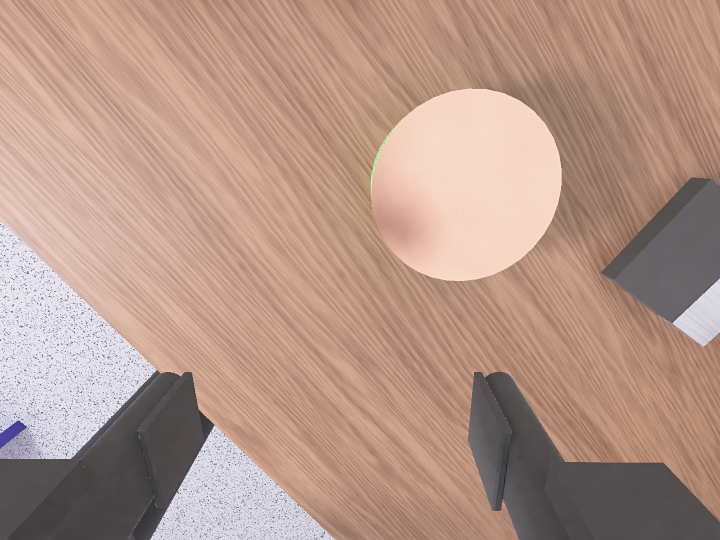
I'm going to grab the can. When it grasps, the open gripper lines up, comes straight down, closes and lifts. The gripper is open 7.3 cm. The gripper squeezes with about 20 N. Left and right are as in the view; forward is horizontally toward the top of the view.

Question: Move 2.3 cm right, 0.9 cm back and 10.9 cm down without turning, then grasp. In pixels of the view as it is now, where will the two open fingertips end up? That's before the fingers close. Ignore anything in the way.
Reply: (327, 291) and (458, 290)

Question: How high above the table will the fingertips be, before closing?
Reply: 1.3 cm

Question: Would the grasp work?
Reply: No

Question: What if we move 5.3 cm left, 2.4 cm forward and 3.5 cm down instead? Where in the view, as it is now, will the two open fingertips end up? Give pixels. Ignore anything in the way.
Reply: (80, 278) and (292, 276)

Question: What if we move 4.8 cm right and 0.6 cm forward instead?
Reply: (376, 390) and (659, 391)

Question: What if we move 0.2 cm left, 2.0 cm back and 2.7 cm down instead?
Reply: (234, 403) and (440, 404)

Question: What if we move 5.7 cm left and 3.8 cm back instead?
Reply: (32, 505) and (269, 508)
